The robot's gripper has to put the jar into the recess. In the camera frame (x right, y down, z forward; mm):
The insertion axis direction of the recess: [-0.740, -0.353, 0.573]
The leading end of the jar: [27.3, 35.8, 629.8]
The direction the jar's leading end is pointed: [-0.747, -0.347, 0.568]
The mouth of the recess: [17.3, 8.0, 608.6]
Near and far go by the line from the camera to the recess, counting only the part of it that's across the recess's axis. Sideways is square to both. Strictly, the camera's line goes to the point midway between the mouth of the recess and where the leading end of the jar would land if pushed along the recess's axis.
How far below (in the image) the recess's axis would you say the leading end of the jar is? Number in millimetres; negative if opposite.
20
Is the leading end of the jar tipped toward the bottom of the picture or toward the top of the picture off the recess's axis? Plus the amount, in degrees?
0 deg
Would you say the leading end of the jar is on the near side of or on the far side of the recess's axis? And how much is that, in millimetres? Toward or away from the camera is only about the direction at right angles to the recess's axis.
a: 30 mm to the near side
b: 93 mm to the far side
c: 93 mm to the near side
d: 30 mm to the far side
d
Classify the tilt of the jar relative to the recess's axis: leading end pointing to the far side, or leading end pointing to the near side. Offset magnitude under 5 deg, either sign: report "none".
none
